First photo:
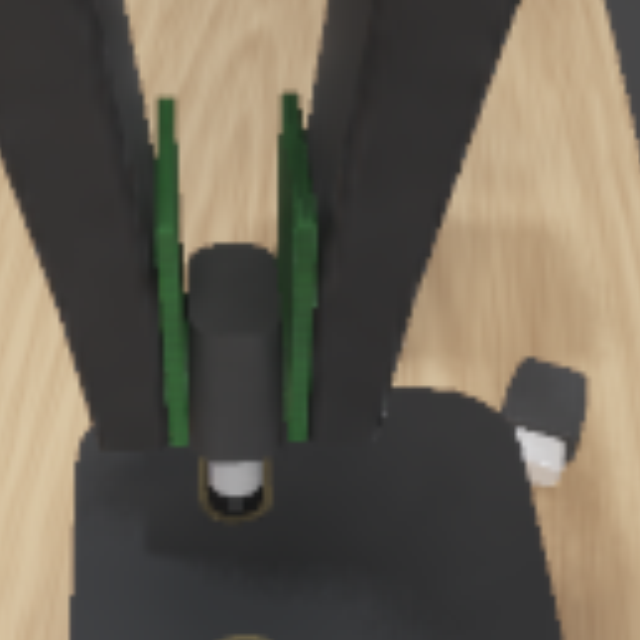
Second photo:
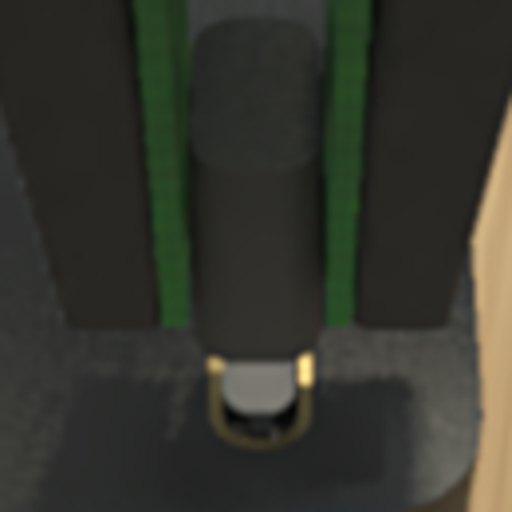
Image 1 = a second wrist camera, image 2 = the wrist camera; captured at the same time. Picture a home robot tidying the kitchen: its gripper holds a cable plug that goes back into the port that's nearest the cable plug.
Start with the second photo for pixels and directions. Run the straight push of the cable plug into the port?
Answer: Yes. It's lined up and straight, so push it straight in.
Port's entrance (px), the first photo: [234, 475]
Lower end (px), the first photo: [235, 457]
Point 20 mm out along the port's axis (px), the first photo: [233, 357]
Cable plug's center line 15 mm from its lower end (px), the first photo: [234, 369]
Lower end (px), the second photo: [259, 356]
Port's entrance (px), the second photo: [260, 380]
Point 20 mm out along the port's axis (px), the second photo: [258, 202]
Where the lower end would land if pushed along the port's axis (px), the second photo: [259, 380]
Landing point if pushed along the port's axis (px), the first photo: [235, 474]
